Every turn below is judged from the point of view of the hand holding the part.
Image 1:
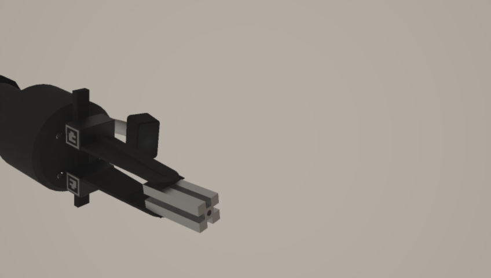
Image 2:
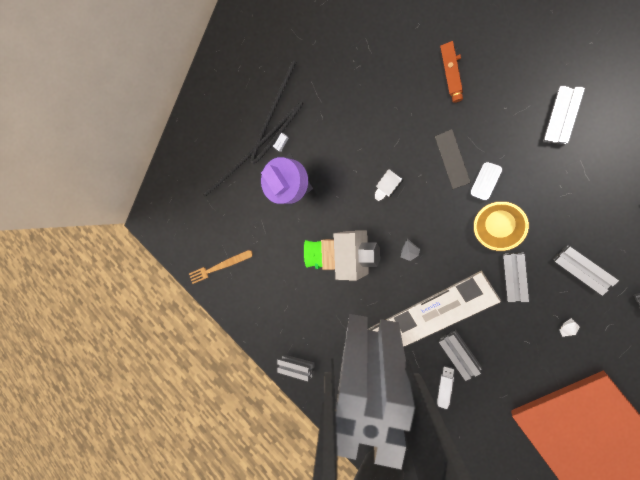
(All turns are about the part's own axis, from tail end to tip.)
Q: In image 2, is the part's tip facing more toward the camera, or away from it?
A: away

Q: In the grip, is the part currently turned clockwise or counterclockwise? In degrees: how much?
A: 7° clockwise
